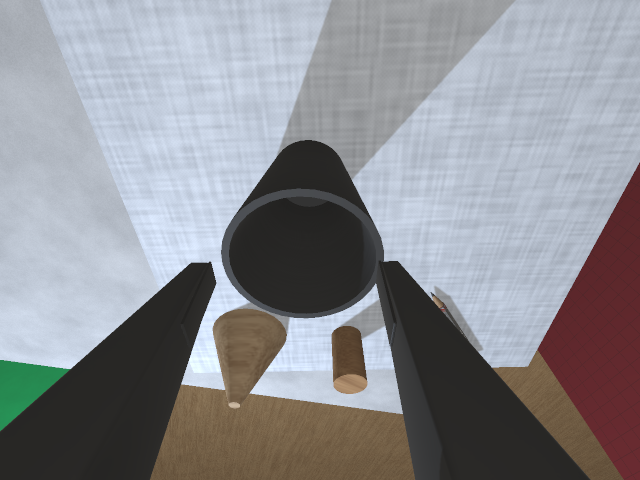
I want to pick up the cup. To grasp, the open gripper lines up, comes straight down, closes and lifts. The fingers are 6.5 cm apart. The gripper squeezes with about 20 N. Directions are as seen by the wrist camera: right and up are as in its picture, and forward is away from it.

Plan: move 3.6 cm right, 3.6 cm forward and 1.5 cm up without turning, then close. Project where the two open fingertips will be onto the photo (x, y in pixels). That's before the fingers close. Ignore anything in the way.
(307, 235) and (434, 234)

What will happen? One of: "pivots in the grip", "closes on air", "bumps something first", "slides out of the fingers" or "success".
success
